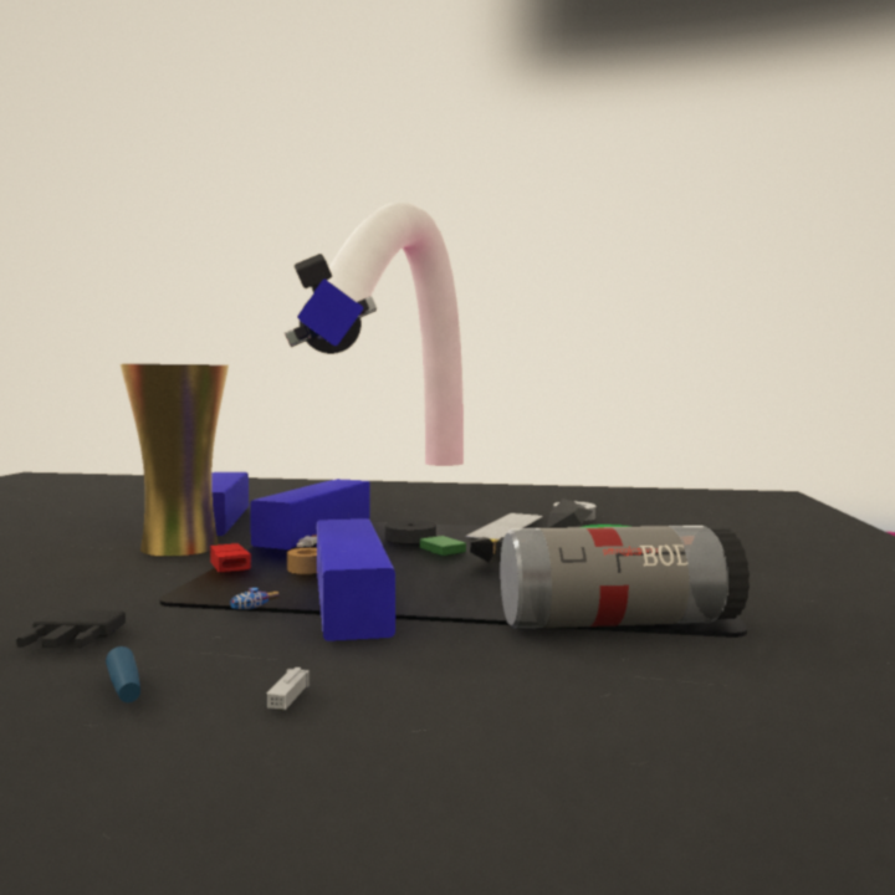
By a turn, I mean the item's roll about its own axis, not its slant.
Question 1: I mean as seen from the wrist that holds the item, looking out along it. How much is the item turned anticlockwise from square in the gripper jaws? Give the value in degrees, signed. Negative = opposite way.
-30
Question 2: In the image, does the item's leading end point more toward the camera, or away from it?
toward
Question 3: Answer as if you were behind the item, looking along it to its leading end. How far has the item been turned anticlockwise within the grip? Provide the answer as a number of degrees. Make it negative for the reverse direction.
-30
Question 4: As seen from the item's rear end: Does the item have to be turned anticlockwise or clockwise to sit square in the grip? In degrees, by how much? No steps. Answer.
30° anticlockwise
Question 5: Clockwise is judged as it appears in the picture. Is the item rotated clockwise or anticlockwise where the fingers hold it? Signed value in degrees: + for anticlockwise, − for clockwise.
30
